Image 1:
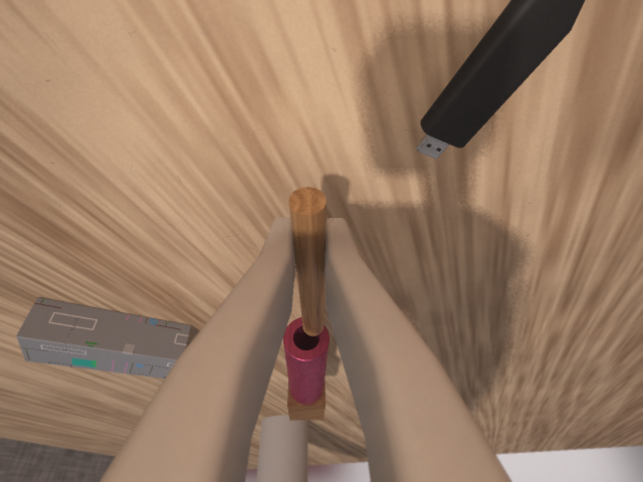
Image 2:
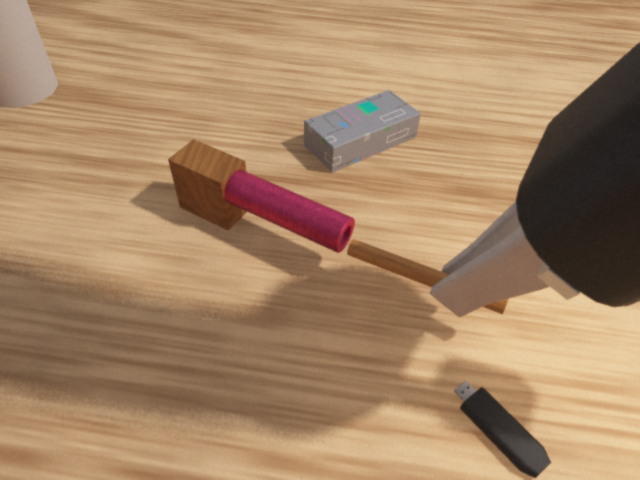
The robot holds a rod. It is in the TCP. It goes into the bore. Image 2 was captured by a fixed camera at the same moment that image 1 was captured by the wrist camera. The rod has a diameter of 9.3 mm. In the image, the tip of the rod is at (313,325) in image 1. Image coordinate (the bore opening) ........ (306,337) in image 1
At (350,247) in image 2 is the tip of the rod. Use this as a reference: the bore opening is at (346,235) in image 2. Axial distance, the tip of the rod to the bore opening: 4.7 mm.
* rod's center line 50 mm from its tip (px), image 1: (310,266)
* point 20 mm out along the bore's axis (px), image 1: (306,317)
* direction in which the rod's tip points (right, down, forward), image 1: [0.00, 0.58, 0.82]
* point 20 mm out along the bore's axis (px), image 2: (380,250)
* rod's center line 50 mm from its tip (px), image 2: (441,281)
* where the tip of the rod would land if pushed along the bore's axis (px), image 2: (343,243)
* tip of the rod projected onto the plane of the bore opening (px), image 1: (313,330)

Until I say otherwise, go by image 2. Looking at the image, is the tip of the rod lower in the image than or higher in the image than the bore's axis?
lower

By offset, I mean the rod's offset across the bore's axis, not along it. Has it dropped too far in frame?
Yes

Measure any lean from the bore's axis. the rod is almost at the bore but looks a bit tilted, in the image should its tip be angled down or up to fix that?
its tip should be angled up.

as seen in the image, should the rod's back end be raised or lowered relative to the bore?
it should be lowered.

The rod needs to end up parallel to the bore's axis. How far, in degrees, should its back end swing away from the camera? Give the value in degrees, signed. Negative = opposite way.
1

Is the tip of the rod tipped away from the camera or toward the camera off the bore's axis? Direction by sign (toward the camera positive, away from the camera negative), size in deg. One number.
-1

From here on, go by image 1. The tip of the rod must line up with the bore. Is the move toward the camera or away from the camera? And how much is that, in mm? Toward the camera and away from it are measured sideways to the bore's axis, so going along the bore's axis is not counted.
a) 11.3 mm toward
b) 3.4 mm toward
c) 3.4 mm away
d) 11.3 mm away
b
